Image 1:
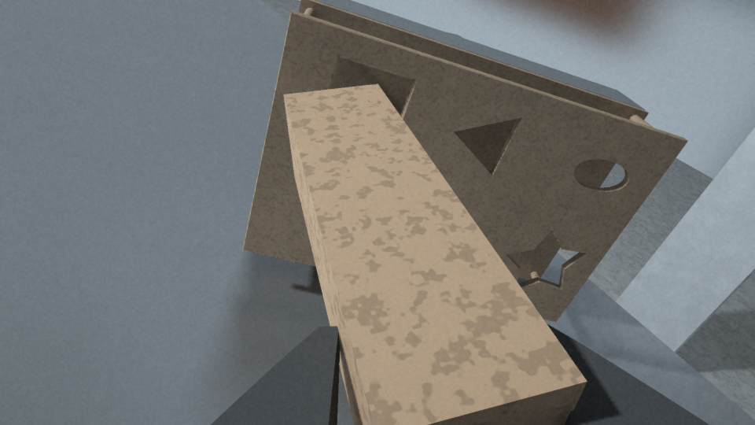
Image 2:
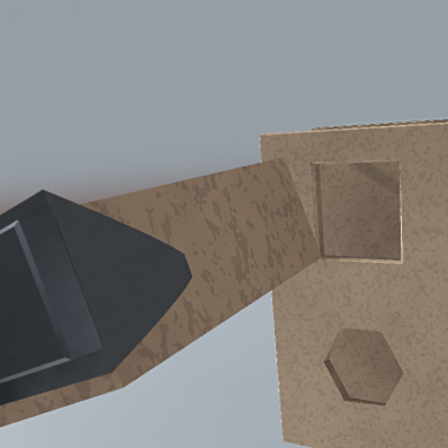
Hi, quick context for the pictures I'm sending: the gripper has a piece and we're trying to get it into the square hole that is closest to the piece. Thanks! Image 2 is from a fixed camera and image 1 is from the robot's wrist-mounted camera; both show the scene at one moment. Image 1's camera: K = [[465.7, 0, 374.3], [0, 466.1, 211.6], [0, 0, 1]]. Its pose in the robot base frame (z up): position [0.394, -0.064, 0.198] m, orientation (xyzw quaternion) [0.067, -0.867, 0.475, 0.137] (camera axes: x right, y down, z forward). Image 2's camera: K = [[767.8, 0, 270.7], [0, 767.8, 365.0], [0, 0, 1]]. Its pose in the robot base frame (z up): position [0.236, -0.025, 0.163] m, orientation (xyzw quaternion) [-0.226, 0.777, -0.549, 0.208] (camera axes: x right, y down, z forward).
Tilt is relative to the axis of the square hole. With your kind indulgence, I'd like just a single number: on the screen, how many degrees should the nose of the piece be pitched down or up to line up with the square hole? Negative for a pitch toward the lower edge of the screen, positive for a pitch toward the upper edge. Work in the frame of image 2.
-3°

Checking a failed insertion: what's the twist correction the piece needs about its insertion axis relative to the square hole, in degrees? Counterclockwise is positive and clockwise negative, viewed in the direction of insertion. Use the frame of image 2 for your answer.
-19°

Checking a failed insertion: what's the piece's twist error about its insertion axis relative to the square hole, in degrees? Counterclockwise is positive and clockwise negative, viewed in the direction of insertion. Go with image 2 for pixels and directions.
19°

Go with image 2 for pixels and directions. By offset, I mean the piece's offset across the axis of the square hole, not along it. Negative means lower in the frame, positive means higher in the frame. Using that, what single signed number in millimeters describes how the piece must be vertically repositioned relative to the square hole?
-4.2 mm

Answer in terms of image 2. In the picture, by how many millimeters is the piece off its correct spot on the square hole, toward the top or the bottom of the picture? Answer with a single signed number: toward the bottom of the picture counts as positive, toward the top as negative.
-4.2 mm

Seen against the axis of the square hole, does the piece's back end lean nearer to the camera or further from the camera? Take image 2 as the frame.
nearer

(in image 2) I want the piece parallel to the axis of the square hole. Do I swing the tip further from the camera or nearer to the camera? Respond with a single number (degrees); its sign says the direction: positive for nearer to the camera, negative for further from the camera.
15

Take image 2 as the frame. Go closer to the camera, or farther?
Closer.

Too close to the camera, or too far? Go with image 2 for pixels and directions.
Too far.
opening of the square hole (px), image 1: (366, 105)
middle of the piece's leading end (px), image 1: (334, 132)
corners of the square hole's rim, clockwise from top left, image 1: (339, 57), (414, 81), (389, 148), (320, 129)
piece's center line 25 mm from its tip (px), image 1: (349, 167)
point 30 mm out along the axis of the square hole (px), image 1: (365, 132)
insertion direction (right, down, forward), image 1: [-0.01, -0.54, 0.84]
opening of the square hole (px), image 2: (355, 212)
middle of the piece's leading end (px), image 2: (258, 225)
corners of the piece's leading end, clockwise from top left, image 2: (196, 195), (283, 157), (322, 257), (234, 289)
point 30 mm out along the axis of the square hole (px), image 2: (309, 225)
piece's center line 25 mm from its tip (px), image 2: (226, 239)
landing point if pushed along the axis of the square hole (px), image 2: (326, 207)
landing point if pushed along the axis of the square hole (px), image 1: (340, 94)

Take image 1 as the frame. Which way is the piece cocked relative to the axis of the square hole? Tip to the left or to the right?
left

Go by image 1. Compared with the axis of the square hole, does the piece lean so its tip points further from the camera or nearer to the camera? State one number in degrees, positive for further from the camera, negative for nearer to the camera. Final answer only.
-3

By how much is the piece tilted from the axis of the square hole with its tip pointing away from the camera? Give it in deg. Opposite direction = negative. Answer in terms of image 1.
-3
